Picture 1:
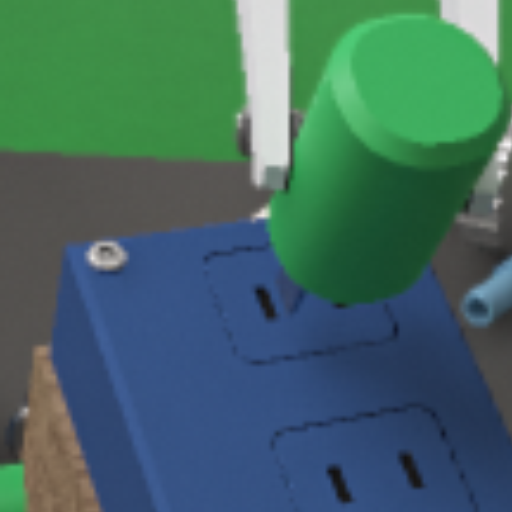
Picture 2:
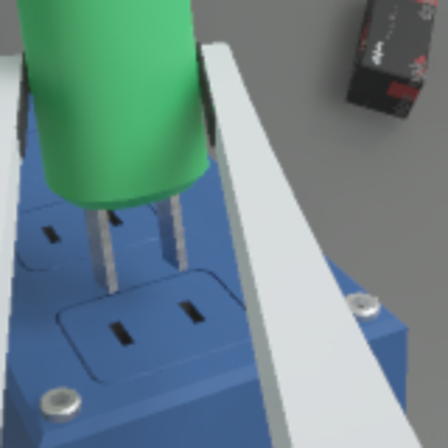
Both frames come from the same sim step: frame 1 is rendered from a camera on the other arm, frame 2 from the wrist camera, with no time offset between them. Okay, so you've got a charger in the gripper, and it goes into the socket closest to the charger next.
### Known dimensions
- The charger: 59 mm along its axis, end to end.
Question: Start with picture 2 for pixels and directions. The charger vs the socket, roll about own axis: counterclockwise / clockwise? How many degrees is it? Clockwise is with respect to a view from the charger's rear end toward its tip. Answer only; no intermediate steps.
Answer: Counterclockwise, 4°

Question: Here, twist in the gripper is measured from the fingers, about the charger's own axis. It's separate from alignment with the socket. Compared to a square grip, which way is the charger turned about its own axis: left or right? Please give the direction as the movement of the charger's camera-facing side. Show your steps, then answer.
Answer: Across its tip, its midline runs from (102, 289) to (179, 264)
Square in the fingers, that would run from (98, 282) to (184, 271)
So it's rolled about 23° right
=> Right

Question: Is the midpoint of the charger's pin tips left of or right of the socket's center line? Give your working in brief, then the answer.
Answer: Tip at (141, 276), socket at (157, 322)
Gap along the axis ≈ 6.9 mm
Pushed straight in, it lands at (144, 311)
Its miss has a component of 11.3 px left
Scale that way ≈ 6.01 px/mm
Offset = 11.3 / 6.01 = 1.9 mm
=> Left

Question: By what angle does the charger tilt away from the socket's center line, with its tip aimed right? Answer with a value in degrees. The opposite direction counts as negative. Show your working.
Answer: Tip at (141, 276)
30 mm back along its center line: (117, 102)
If it were straight, that would be at (126, 110)
The difference has a component of 8.0 px left
At about 6.45 px/mm, that's 8.0 / 6.45 = 1.2 mm
Its rear end leans asin(1.2 / 30) = 2° that way, so its tip points right
=> 2

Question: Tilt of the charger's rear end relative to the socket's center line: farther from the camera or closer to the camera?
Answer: Farther

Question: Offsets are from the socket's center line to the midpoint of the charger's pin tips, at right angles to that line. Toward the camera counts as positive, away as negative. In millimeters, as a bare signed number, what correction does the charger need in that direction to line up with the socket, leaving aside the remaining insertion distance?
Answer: 3.5

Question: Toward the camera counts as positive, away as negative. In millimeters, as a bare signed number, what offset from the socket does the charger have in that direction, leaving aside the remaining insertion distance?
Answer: -3.5
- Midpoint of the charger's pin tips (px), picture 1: (319, 290)
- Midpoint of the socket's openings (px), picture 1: (300, 297)
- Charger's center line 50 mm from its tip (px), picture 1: (407, 118)
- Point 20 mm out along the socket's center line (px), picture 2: (147, 216)
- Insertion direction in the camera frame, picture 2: [0.08, 0.90, 0.42]
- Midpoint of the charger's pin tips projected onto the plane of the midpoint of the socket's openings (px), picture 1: (311, 315)

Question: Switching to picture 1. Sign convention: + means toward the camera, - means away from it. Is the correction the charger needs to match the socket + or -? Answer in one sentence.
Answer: The correction is -.

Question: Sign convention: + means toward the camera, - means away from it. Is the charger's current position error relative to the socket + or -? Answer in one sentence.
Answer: The error is +.
